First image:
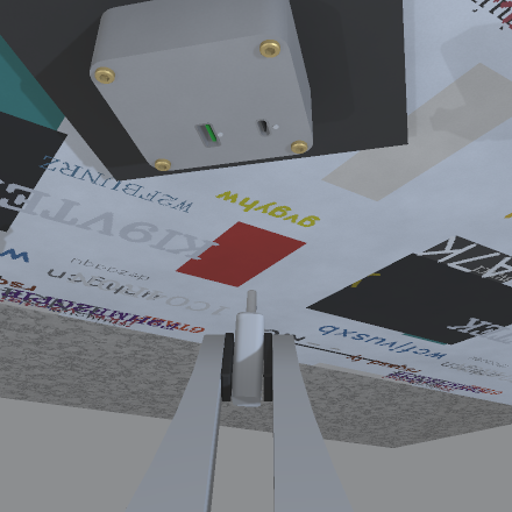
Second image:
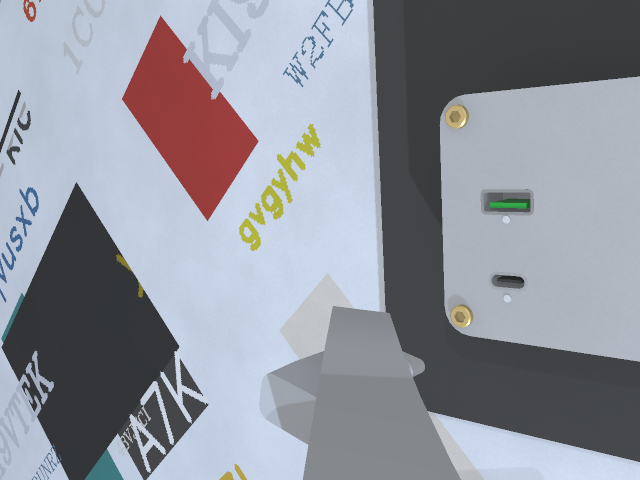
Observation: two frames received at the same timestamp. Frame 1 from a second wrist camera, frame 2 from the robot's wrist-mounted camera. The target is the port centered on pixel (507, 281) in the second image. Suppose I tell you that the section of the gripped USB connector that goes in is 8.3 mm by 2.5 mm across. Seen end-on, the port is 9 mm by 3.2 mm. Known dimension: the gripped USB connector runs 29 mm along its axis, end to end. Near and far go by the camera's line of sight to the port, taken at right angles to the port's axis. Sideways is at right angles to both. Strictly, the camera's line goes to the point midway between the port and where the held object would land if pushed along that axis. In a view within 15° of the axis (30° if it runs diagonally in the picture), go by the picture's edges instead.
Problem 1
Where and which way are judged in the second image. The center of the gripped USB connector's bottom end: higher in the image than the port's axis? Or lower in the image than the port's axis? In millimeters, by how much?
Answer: Lower, 5.0 mm

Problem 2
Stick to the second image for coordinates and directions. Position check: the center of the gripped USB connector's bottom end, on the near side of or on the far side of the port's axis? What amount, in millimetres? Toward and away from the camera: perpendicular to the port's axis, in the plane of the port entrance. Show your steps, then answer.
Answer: The second image: tip at [404, 358], port at [507, 281]
The first image: tip at [252, 295], port at [263, 128]
Let g be the gap along the axis, d the offset away from the second image's camera, and s the offset downward in the second image
s ≈ 5.0 mm
In the second image it looks 20.8 mm out along the axis: 0.44 g + 0.9 d - 0.03 s = 20.8
In the first image it looks 46.3 mm out along the axis: 0.79 g + 0.46 d - 0.42 s = 46.3
Solving: g = 66.7 mm, d = -9.3 mm
Final answer: Near side, 9.3 mm

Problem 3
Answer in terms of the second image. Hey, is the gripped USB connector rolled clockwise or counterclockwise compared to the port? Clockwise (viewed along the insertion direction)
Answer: Clockwise

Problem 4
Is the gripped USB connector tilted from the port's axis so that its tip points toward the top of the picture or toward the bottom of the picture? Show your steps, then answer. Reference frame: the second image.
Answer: Tip at [404, 358]
20 mm back along its center line: [330, 391]
If it were straight, that would be at [330, 396]
The difference has a component of 5.4 px toward the top of the picture
At about 7.06 px/mm, that's 5.4 / 7.06 = 0.8 mm
Its tail end leans asin(0.8 / 20) = 2° that way, so its tip points toward the bottom of the picture
Final answer: Down
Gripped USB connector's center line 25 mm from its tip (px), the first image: [247, 387]
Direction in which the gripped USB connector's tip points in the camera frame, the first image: [0.04, -0.85, 0.53]
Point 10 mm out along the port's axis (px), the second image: [490, 289]
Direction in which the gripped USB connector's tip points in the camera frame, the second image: [0.64, -0.10, 0.76]
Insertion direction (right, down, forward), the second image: [0.63, -0.14, 0.76]
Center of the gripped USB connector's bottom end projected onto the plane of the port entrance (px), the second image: [550, 283]
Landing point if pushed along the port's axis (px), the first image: [254, 108]
